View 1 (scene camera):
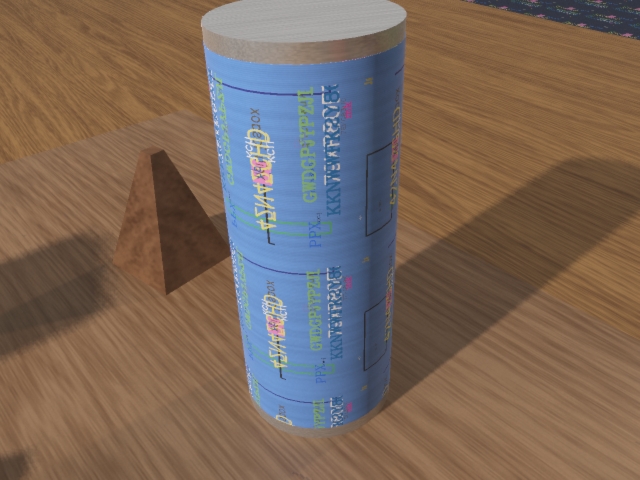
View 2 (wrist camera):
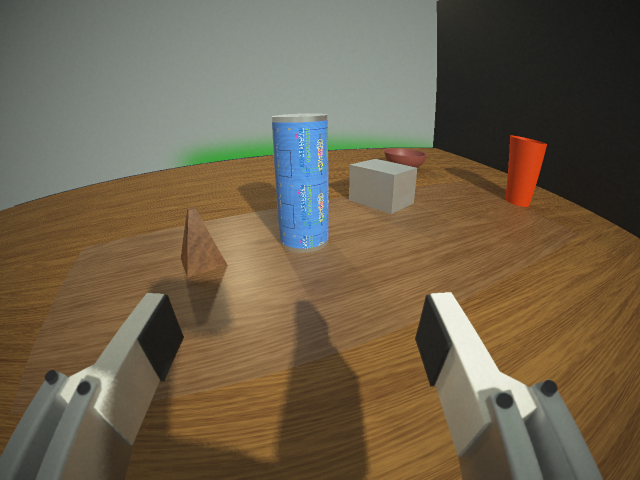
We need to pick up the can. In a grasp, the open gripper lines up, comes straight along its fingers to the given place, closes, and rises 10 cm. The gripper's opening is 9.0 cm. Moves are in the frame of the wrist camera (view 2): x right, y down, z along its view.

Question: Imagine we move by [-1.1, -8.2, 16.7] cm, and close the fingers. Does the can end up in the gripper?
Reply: No
